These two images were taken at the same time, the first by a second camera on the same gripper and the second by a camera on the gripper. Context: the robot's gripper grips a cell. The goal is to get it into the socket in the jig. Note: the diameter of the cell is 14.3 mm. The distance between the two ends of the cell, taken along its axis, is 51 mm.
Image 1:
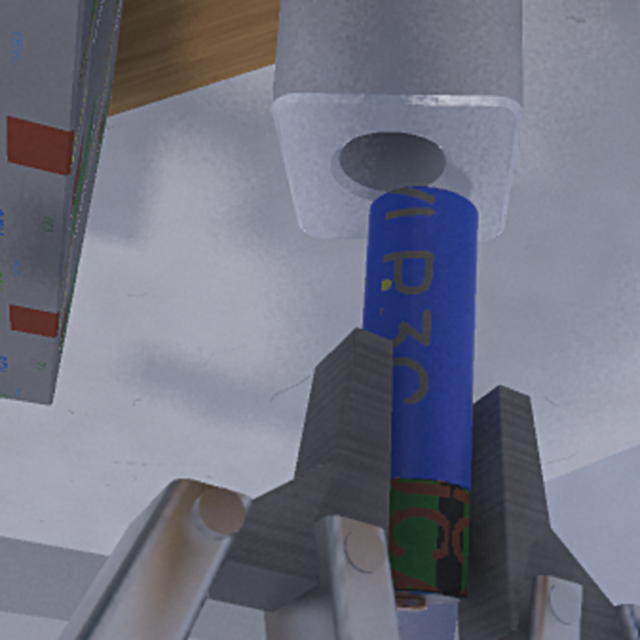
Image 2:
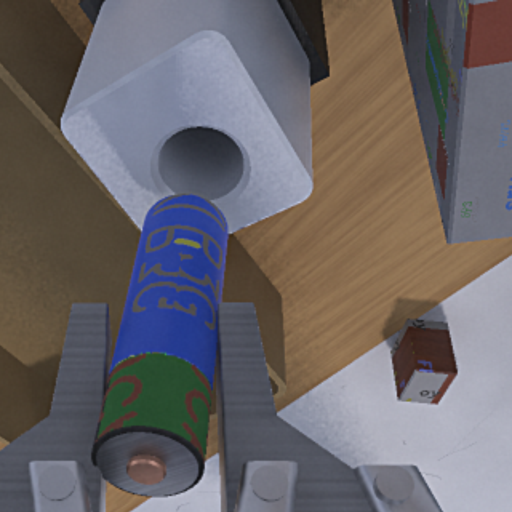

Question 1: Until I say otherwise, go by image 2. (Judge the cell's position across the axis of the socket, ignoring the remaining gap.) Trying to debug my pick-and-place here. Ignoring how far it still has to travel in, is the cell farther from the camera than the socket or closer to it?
Farther
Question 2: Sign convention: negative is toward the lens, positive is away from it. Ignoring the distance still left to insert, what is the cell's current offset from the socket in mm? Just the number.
6
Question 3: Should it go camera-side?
Yes.
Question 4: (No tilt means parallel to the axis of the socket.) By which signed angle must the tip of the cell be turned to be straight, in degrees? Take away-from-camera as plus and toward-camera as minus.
-3°
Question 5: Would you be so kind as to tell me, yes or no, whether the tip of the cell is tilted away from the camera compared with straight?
Yes
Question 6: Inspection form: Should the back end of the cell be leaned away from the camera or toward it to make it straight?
The back end should be leaned 3° away from the camera.
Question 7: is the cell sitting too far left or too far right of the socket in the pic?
too far left
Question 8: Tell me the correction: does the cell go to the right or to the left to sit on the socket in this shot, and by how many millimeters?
To the right, 1 millimeter
